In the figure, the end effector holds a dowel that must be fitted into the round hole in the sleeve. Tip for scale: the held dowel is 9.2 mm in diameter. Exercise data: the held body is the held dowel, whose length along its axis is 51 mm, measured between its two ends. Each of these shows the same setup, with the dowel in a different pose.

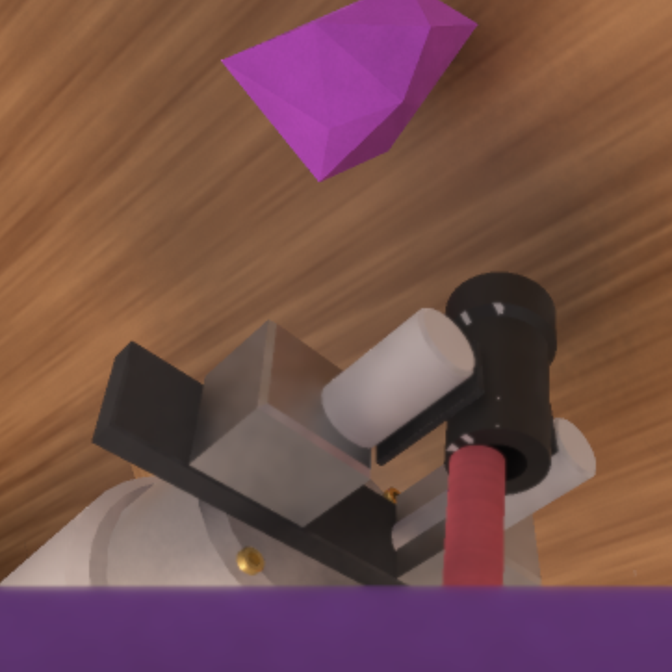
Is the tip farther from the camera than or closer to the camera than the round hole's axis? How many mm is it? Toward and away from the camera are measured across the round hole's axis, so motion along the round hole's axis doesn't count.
0 mm

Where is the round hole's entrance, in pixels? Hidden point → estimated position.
(497, 463)

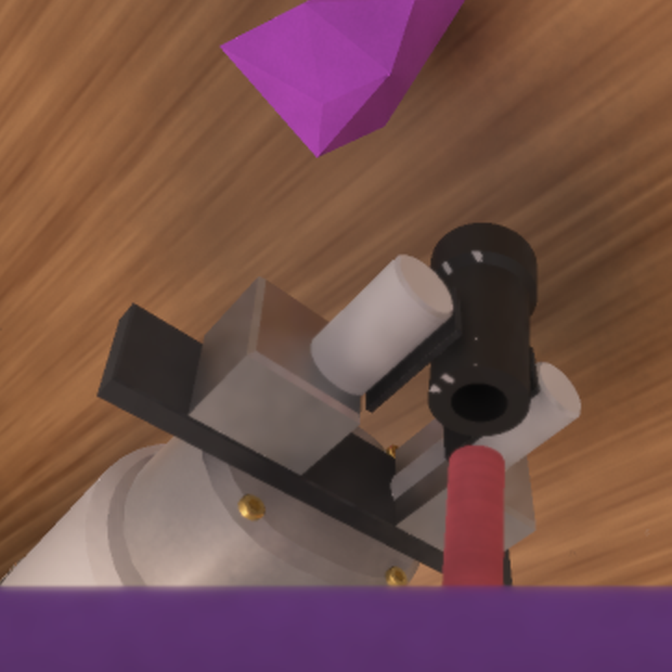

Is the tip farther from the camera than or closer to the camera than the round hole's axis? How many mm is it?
0 mm

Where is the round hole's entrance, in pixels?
(479, 403)

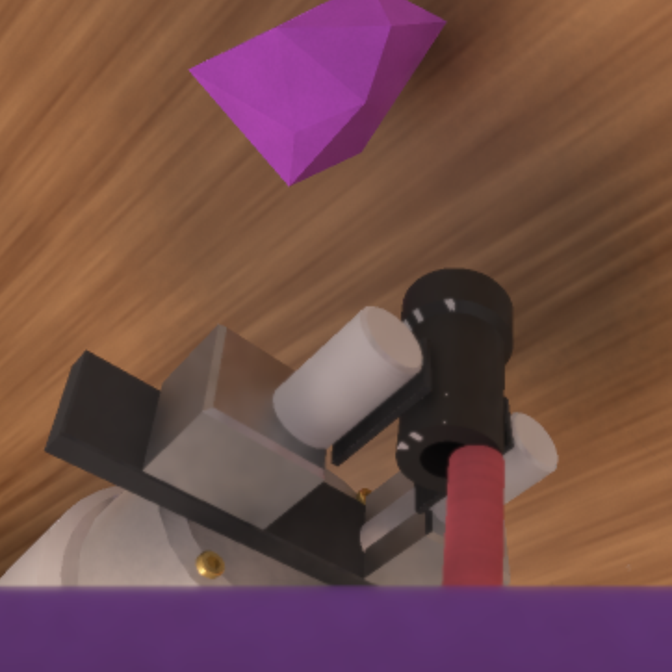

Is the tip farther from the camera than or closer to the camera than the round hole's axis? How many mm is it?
0 mm

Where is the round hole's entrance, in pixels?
(449, 460)

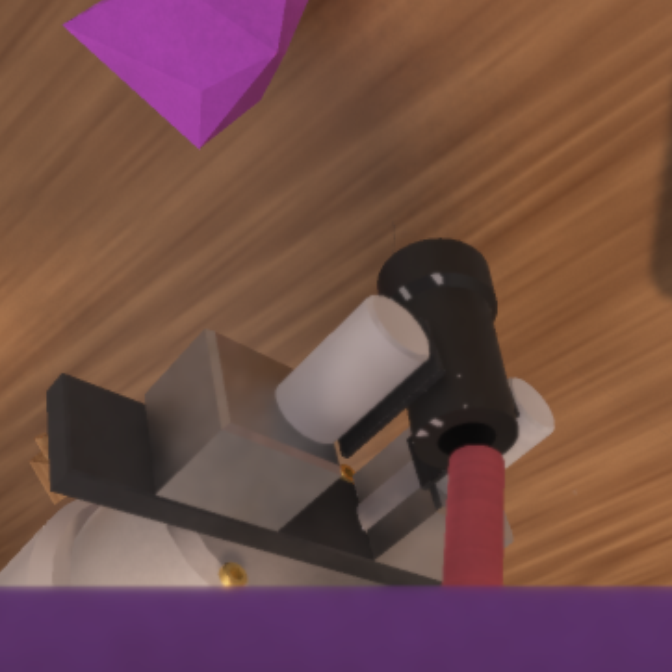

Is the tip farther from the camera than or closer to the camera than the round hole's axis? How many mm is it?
farther, 1 mm

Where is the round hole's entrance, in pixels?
(466, 440)

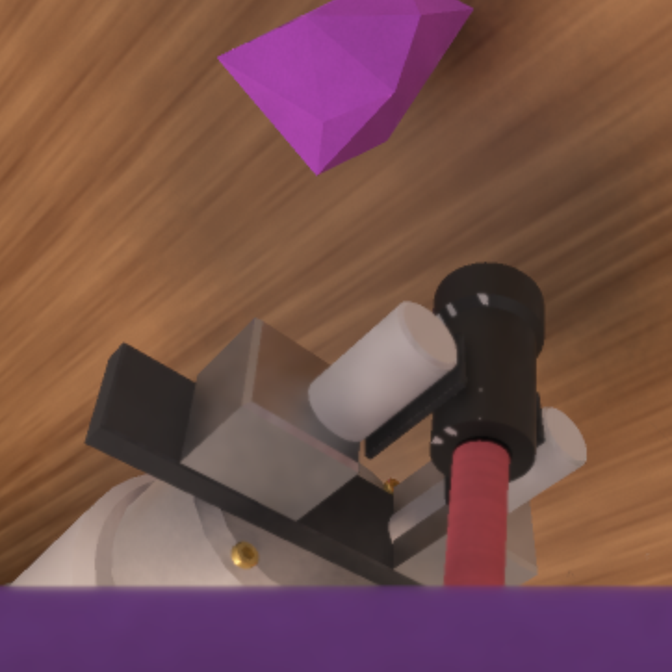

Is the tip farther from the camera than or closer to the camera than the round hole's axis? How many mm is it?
closer, 2 mm

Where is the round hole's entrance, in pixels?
(482, 454)

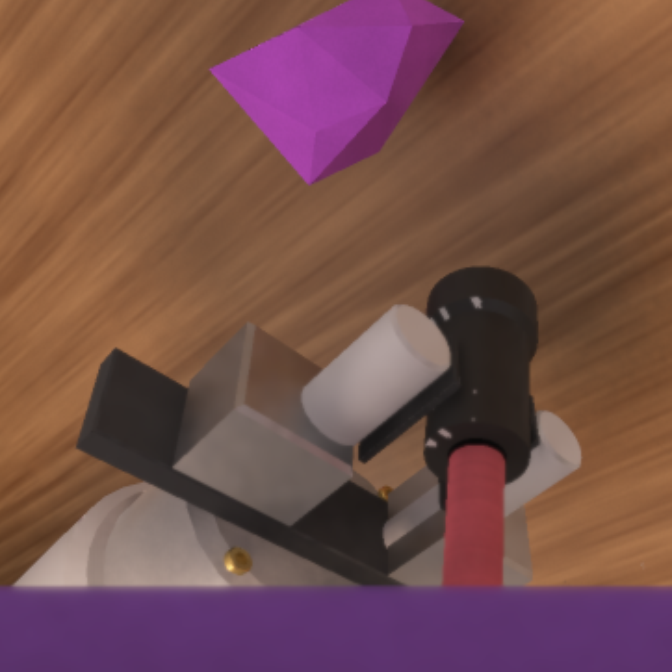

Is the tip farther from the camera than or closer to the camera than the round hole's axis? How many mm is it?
0 mm

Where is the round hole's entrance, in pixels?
(477, 457)

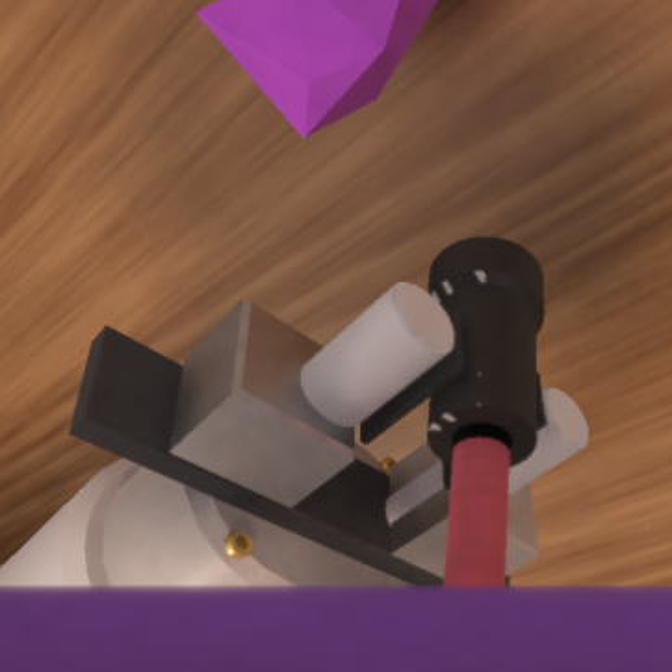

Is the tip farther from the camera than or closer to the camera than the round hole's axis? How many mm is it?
farther, 2 mm

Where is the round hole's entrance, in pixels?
(482, 440)

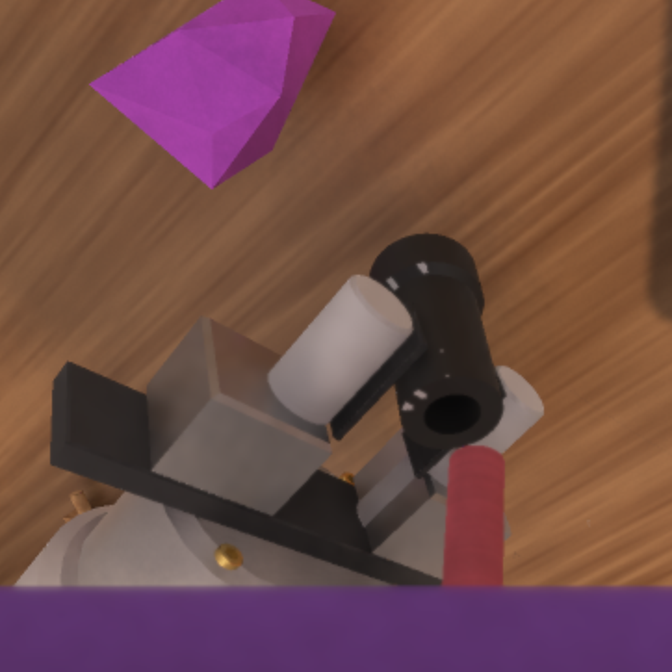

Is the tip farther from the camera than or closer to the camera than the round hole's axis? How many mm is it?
farther, 1 mm

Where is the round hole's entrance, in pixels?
(452, 414)
